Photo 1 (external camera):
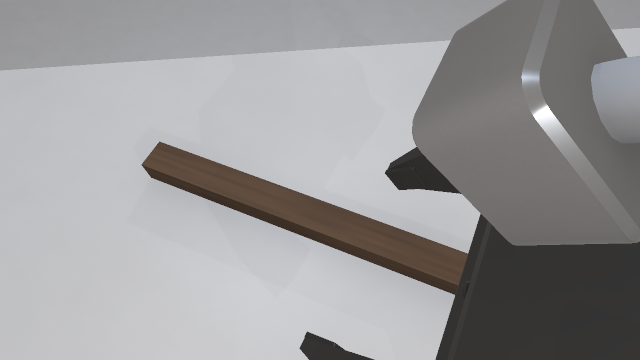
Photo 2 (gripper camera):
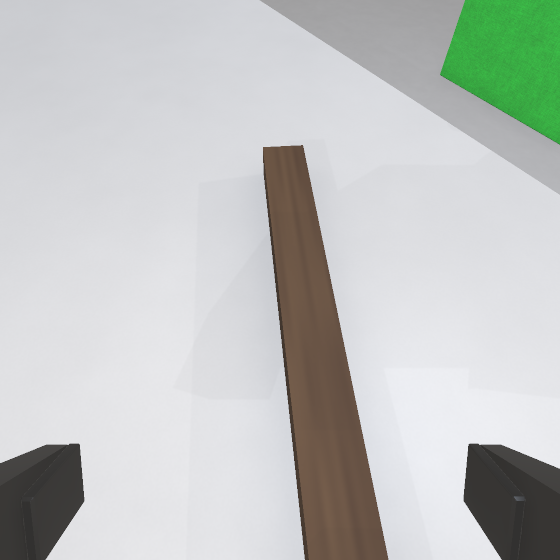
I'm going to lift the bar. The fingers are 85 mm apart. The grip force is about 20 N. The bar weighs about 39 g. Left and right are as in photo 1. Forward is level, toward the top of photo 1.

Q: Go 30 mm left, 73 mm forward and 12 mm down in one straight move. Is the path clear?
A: No
